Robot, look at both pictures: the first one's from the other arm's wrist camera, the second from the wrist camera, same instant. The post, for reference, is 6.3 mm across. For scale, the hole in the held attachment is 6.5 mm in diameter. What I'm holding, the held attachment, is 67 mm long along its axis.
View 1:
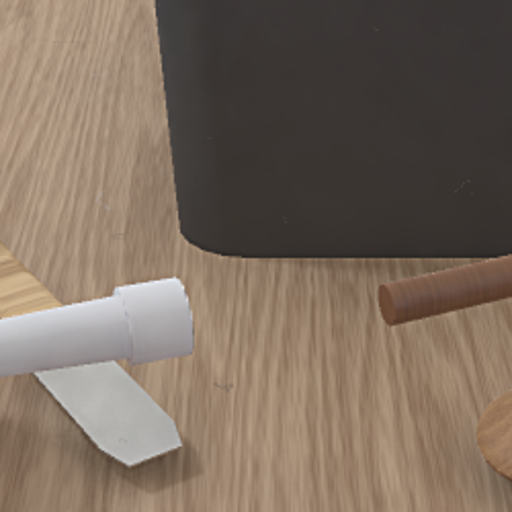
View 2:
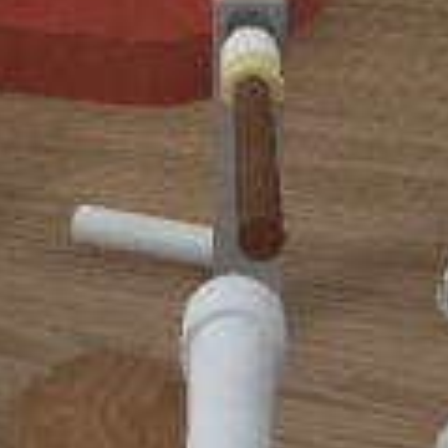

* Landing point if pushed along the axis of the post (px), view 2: [232, 213]
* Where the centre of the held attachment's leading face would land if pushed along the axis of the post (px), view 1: [376, 272]
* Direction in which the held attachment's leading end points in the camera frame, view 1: [0.93, -0.22, 0.30]
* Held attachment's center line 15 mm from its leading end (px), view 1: [79, 334]
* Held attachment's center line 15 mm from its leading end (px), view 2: [231, 385]
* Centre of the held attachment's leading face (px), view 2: [234, 320]
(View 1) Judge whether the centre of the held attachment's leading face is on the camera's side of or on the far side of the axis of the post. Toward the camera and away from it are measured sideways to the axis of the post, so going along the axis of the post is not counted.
Far side
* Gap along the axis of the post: 29.7 mm
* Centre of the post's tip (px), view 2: [261, 239]
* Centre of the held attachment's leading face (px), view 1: [184, 316]
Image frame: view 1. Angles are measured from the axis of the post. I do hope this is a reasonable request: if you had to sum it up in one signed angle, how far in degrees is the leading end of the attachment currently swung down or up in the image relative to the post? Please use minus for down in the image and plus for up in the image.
-3°
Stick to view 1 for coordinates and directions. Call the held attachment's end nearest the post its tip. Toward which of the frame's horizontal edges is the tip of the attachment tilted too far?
Toward the bottom edge
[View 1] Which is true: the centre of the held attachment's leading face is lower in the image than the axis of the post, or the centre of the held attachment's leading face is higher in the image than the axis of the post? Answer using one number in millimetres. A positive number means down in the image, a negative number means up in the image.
-4.9
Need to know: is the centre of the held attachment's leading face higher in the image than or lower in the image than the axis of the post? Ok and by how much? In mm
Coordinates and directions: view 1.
4.9 mm higher
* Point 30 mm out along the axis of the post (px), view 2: [267, 351]
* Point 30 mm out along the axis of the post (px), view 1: [192, 350]
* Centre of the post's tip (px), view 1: [386, 305]
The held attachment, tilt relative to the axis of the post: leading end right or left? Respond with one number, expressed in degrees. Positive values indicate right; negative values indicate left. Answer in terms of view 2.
+1
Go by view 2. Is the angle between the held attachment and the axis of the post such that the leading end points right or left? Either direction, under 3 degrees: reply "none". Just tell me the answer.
none
